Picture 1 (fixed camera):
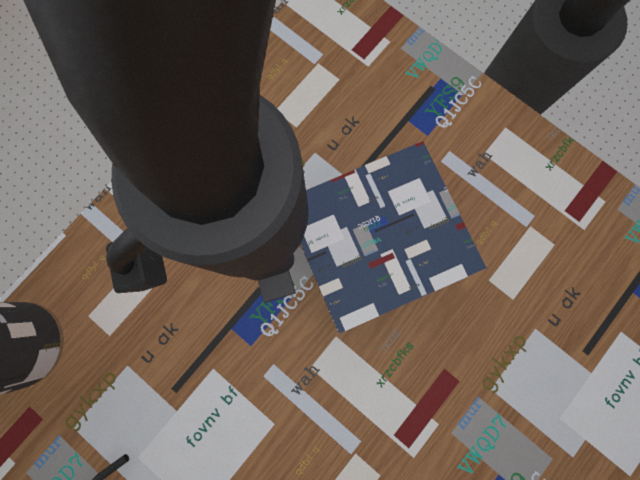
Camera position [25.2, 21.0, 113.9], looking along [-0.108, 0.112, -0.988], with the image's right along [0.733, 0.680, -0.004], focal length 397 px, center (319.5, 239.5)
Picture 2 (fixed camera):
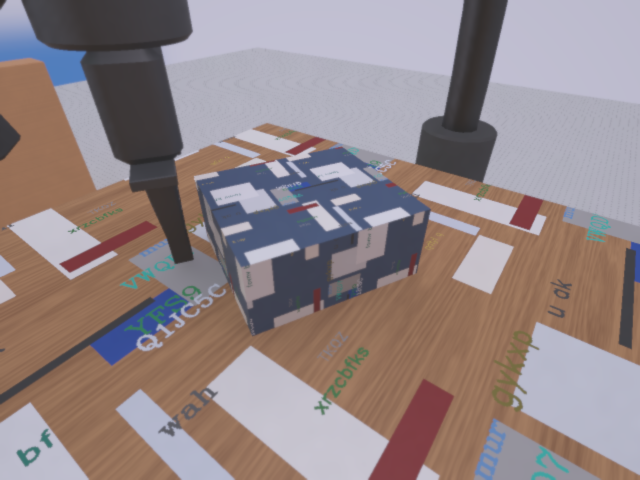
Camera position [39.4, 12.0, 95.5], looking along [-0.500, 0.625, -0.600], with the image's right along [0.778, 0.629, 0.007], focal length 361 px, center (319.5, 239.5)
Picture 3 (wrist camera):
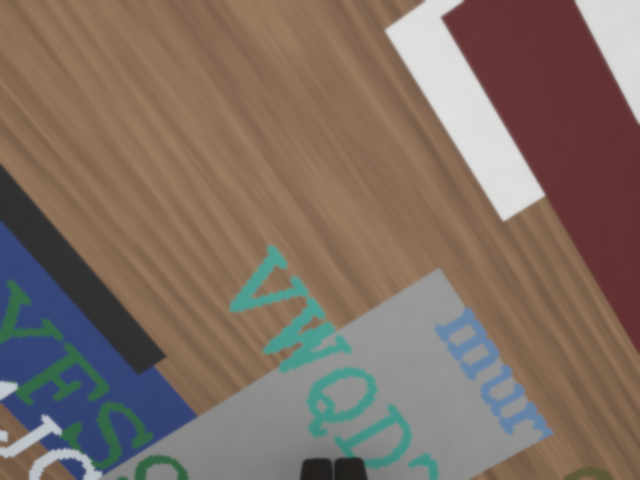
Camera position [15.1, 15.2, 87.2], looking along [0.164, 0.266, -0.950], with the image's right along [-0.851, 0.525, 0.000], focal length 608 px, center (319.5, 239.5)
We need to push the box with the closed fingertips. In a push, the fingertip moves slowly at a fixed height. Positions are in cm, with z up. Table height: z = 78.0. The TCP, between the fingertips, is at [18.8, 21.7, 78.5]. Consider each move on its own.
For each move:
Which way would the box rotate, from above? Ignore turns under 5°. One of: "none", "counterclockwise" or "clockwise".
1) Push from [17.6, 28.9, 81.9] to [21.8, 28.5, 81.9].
none
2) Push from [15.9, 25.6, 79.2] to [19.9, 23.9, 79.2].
counterclockwise
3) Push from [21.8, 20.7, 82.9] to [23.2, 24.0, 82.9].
none
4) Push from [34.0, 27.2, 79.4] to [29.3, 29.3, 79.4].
counterclockwise
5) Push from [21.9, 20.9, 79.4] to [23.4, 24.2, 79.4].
none
